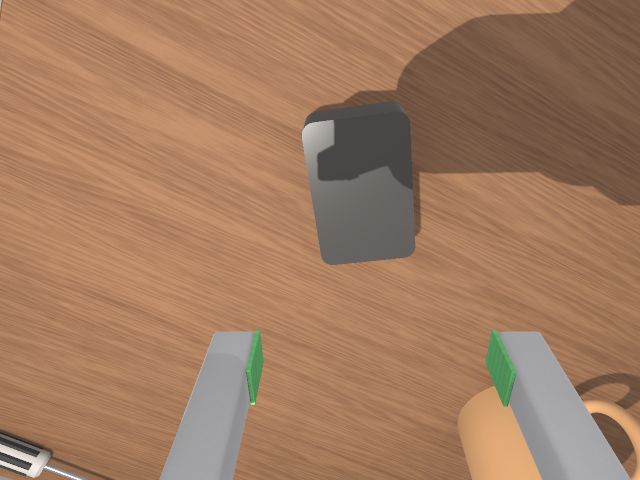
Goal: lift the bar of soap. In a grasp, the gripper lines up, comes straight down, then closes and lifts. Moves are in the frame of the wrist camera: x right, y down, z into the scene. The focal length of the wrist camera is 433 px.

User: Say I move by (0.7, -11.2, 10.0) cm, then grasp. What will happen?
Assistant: The fingers miss it, and close on air.

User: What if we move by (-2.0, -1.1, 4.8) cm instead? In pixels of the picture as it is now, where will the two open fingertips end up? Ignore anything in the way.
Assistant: (228, 290) and (391, 289)

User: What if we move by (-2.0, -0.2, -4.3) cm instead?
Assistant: (132, 387) and (468, 389)

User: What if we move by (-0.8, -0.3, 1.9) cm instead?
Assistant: (247, 323) and (443, 323)

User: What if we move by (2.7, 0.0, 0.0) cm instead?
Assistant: (352, 345) and (581, 346)
